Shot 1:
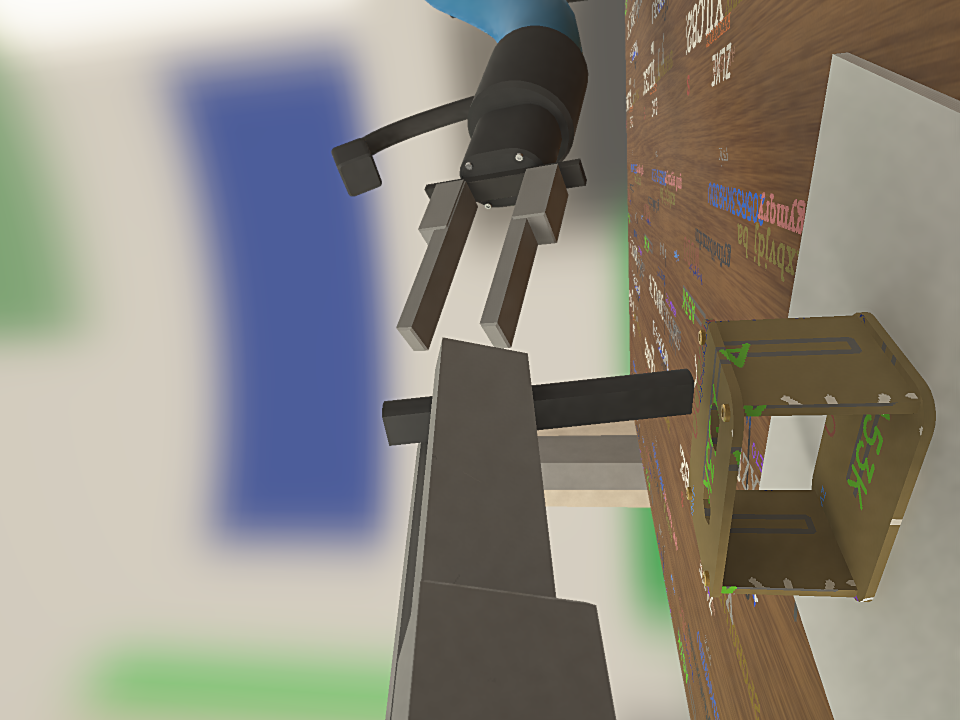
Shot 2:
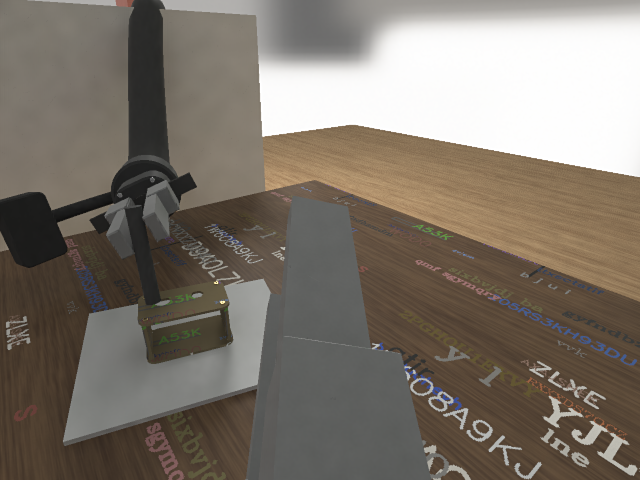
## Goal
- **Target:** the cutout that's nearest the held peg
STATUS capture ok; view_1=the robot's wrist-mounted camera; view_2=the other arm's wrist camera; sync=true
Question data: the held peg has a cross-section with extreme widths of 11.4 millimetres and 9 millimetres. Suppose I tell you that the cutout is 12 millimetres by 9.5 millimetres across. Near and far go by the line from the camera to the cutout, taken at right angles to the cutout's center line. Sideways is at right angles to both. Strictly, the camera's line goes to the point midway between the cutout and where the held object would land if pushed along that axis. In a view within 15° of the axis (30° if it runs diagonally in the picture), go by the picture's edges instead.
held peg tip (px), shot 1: (688, 391)

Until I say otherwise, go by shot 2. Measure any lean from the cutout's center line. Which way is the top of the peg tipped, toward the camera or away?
away
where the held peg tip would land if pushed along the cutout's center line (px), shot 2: (154, 307)
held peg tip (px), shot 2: (153, 301)

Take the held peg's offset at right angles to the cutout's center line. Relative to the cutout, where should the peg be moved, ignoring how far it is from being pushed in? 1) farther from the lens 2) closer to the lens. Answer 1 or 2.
1
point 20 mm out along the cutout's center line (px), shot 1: (630, 428)
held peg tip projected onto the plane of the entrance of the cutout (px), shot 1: (712, 390)
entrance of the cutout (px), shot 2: (162, 301)
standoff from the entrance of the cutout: 5.5 mm

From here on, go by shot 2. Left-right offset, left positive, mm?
6.6 mm
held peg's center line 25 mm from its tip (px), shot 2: (146, 271)
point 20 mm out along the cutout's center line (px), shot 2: (158, 280)
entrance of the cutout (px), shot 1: (715, 427)
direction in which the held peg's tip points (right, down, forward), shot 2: [0.08, 0.95, 0.29]

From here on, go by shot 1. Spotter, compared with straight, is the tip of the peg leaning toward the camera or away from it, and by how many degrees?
Away from the camera, 8°

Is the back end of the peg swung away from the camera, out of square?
No
